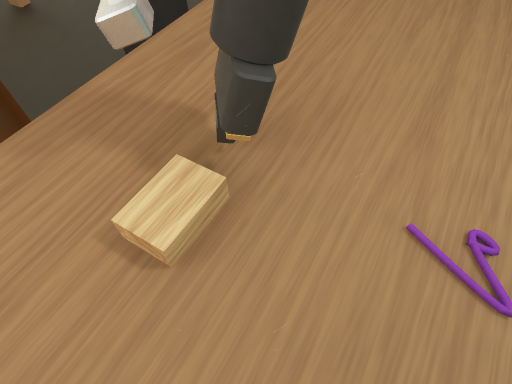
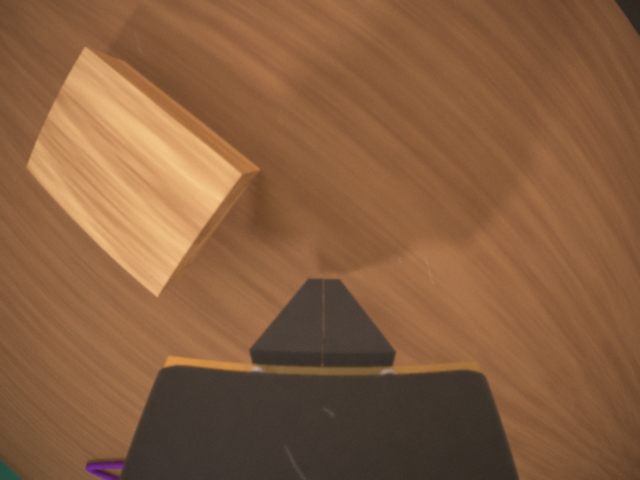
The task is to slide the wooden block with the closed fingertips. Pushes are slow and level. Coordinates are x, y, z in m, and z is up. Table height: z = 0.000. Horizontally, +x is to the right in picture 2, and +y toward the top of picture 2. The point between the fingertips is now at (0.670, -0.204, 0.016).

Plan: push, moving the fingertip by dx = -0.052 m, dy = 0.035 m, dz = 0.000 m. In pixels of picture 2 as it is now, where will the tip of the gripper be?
(189, 206)

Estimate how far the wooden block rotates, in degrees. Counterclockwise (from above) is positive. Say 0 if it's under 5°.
0
